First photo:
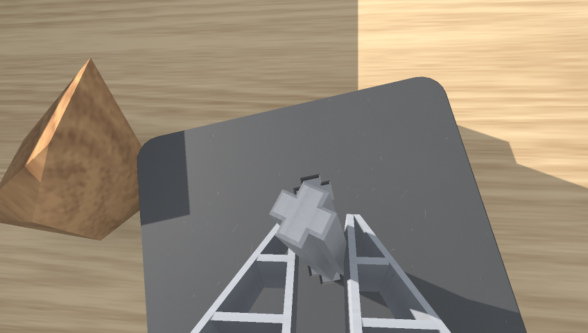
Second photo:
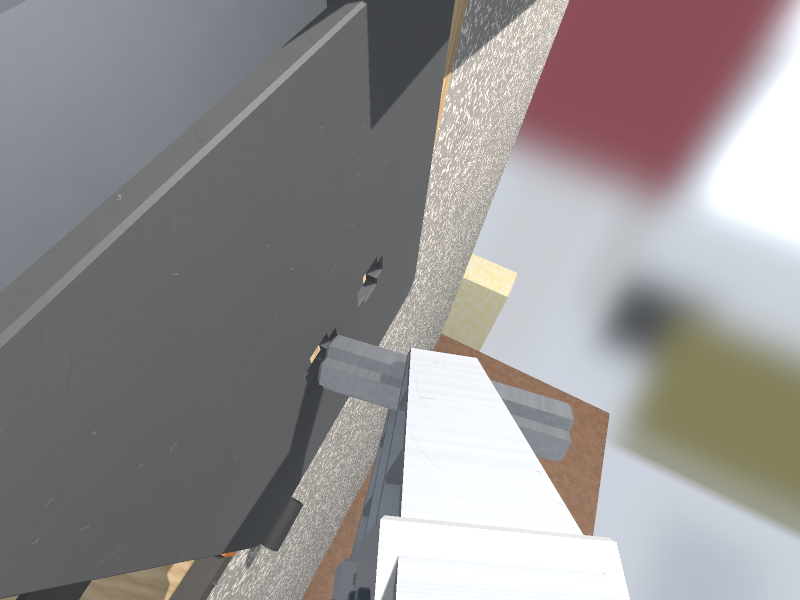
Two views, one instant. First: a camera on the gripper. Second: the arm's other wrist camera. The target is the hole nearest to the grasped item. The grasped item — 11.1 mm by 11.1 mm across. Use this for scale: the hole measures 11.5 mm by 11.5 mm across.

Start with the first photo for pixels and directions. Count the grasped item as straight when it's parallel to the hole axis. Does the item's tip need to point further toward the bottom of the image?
No
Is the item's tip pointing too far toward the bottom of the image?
Yes
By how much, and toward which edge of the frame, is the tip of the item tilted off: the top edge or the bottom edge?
9° toward the bottom edge
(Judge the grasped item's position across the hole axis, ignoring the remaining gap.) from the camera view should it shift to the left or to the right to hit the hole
to the left
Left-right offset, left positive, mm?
-2 mm
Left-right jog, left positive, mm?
2 mm
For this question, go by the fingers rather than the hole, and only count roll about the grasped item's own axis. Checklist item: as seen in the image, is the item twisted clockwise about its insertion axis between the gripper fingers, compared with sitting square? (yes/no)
Yes
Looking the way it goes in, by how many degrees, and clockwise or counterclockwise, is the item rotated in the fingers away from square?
It's rotated 26° clockwise away from square.
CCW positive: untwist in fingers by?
+26°
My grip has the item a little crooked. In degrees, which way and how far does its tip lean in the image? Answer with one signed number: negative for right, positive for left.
-4°
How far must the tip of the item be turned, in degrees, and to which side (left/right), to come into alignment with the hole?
4 degrees, left
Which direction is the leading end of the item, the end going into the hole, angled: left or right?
right
